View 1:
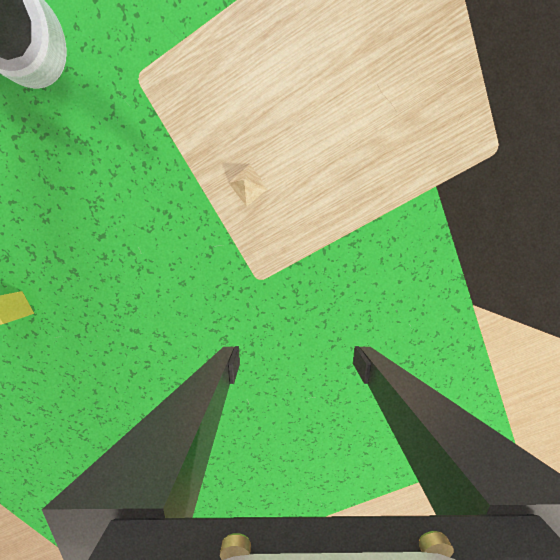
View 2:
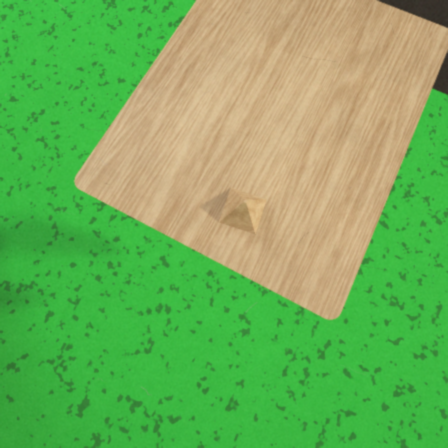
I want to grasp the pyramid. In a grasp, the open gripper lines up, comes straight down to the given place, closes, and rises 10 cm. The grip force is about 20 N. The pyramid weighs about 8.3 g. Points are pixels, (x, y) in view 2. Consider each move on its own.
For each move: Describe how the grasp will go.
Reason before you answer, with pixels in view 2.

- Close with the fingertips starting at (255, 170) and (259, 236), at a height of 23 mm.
Way in: clear.
The fingers overlap it by 1 mm from their tips.
They meet a corner or a slope.
That's too steep for friction to hold.
Answer: It slips out as the fingers close.

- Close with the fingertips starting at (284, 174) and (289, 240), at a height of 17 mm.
Way in: clear.
Between the pads: nothing. They close 22 mm to the side of it.
Answer: The fingers miss it, and close on air.
